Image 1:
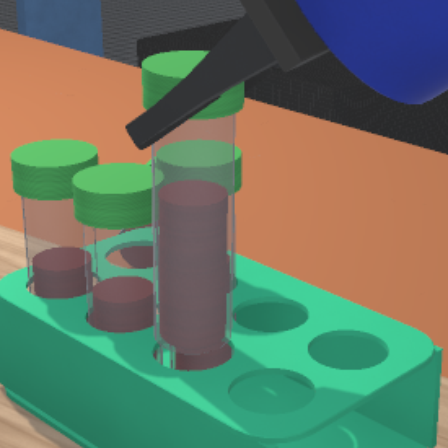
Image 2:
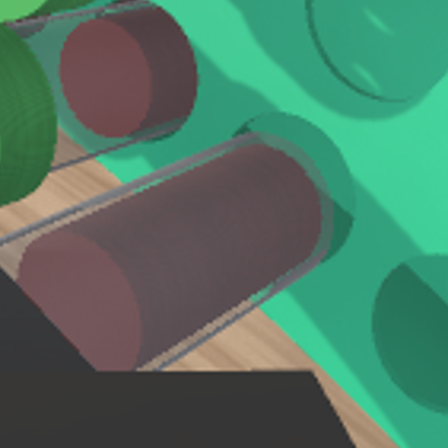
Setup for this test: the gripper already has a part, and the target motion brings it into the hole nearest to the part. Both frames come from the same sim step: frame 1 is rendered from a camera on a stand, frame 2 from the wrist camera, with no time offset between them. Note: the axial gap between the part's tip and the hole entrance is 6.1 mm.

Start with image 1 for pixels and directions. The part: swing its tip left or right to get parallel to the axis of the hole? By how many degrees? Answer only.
right, 1°

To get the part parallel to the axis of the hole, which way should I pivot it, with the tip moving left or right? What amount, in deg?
right, 1°

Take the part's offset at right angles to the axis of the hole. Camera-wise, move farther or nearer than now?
Farther

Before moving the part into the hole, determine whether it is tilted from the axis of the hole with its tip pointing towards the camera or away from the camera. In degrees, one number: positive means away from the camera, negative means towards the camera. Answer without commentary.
+1

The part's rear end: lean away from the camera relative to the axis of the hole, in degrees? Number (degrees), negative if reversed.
-1

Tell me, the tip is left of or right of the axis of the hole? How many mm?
left, 0.2 mm

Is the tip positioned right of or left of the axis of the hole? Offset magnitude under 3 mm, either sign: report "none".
none
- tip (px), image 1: (193, 336)
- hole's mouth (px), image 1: (193, 350)
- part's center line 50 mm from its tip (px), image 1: (193, 205)
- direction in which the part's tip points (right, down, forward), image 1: [-0.04, 0.92, 0.38]
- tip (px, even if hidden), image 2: (269, 205)
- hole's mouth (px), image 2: (285, 191)
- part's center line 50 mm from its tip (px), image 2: (96, 299)
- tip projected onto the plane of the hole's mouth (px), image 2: (286, 197)
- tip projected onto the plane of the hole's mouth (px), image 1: (193, 351)
